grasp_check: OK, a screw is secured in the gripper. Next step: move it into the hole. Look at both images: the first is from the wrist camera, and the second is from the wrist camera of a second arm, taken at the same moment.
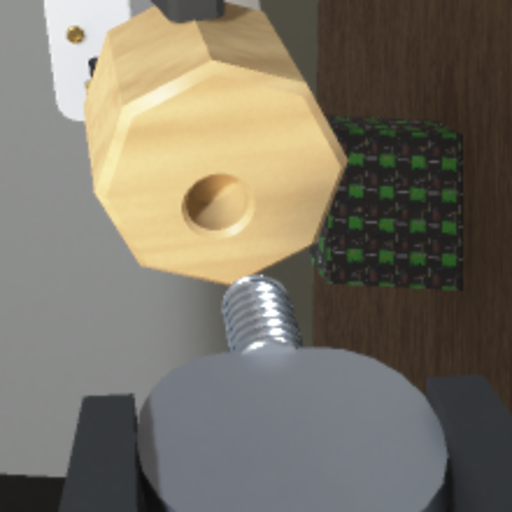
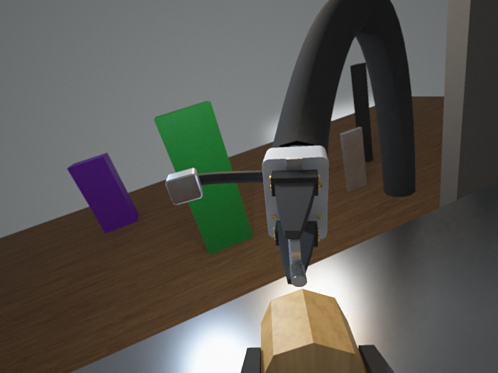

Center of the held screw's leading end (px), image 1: [256, 302]
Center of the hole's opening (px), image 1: [218, 206]
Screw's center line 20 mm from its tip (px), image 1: [281, 421]
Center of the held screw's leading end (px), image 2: [299, 282]
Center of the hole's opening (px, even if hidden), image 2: [312, 317]
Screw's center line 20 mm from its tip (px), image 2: [295, 259]
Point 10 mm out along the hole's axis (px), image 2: [308, 302]
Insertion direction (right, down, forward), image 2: [-0.06, 0.36, -0.93]
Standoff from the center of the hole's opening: 2.6 cm
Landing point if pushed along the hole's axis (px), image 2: [306, 317]
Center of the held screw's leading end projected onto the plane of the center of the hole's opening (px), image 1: [218, 191]
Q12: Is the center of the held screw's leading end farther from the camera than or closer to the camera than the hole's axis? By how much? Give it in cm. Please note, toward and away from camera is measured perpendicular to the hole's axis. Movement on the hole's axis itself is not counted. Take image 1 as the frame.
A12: 0.3 cm closer
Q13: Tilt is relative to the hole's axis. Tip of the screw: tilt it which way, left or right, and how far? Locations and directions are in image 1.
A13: 5° to the left
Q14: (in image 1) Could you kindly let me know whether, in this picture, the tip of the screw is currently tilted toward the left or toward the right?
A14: The tip is tilted toward the right.
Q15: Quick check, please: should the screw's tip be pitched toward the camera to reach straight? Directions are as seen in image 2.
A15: Yes
